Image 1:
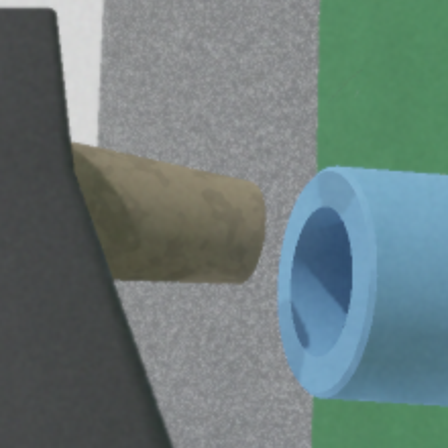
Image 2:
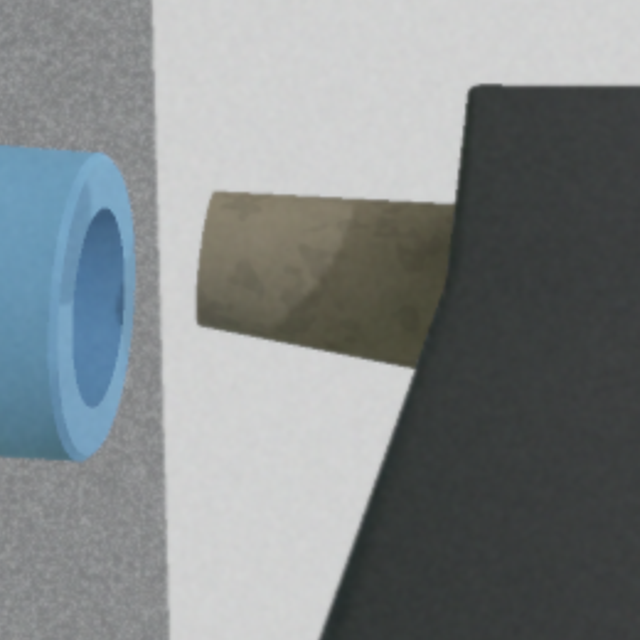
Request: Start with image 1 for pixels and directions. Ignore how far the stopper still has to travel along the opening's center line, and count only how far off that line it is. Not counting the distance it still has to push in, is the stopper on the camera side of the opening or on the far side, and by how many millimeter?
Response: On the far side, 2.7 mm.

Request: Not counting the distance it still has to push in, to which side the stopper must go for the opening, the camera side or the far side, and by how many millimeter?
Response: To the camera side, 2.7 mm.

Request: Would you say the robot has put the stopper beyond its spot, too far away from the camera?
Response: Yes

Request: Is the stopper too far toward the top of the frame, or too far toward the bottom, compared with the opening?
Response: Too far toward the top

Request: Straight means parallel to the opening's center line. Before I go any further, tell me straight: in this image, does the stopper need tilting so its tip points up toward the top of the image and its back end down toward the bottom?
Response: Yes

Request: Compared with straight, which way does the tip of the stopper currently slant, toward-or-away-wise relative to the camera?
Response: Away from the camera
